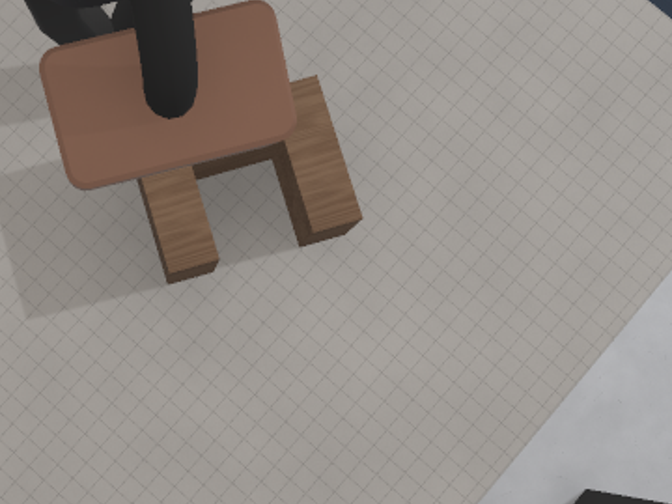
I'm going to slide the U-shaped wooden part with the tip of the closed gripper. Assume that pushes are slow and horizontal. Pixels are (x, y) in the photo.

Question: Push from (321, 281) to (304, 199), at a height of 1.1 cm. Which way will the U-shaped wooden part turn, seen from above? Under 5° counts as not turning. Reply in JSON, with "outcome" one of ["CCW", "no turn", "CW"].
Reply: {"outcome": "CCW"}
